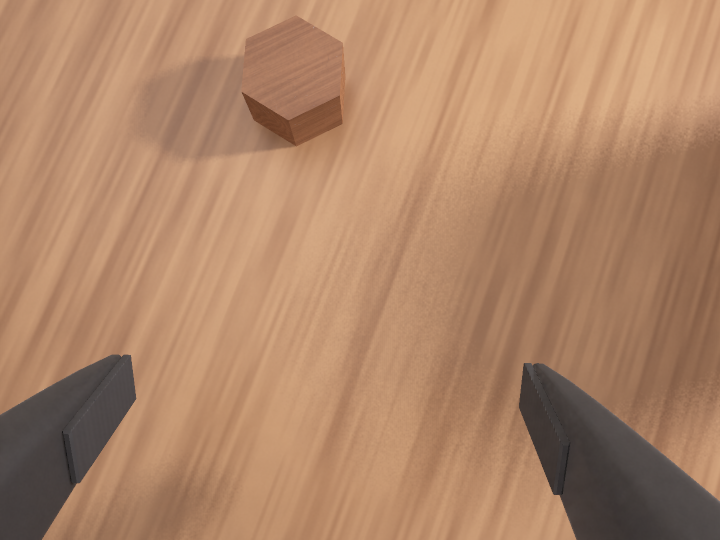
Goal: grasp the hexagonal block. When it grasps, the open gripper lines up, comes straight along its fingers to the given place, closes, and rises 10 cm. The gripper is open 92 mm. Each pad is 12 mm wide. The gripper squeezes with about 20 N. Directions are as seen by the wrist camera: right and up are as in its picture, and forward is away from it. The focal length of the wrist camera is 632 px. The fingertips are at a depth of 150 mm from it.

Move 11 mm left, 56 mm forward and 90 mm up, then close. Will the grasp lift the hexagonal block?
Yes
